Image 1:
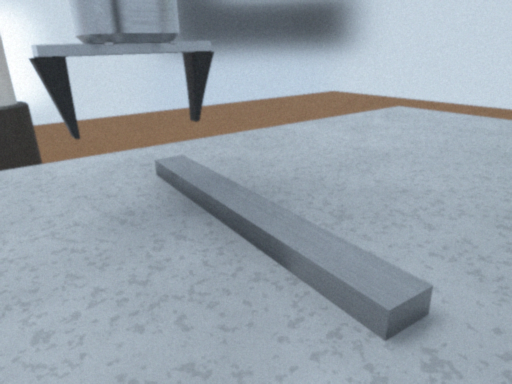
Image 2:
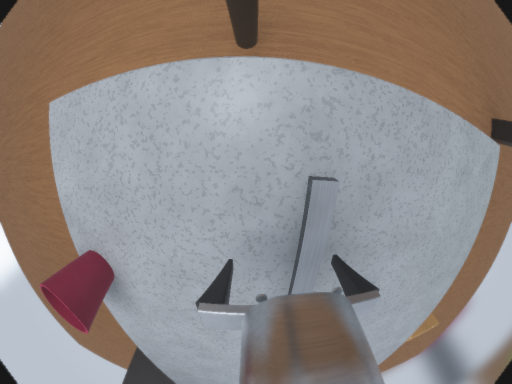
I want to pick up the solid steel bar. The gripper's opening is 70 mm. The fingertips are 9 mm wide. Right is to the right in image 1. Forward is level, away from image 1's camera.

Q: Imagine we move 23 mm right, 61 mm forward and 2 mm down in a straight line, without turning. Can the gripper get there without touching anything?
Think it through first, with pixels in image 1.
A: Path of the gripper's tip: (140, 128) to (194, 114)
Height above the table: 47 mm to 44 mm
Nothing is in the way.
Answer: Yes
